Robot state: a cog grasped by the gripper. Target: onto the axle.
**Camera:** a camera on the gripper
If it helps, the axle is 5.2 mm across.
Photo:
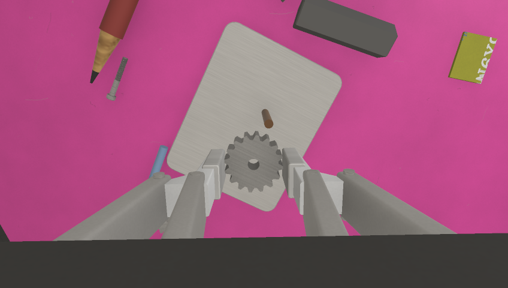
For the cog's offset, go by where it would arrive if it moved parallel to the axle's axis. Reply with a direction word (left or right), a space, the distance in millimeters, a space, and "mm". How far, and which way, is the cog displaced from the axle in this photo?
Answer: left 9 mm

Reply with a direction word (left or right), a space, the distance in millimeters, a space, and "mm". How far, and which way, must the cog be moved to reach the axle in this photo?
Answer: right 9 mm

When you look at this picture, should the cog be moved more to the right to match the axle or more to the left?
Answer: right

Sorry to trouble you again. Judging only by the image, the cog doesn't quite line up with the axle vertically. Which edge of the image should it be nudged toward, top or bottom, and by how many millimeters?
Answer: Top, 20 mm
